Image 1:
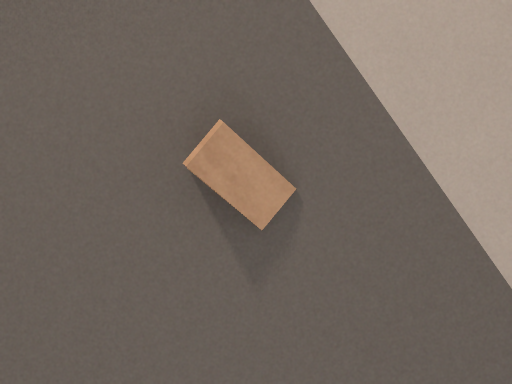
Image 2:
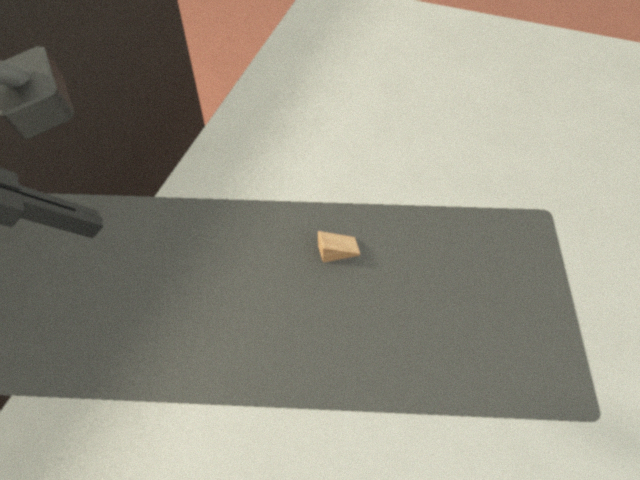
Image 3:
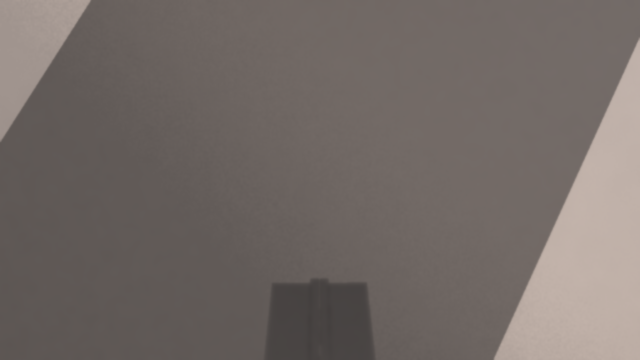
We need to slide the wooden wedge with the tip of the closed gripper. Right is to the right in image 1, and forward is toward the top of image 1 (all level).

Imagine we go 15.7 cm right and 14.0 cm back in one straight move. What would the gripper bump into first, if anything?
Nothing
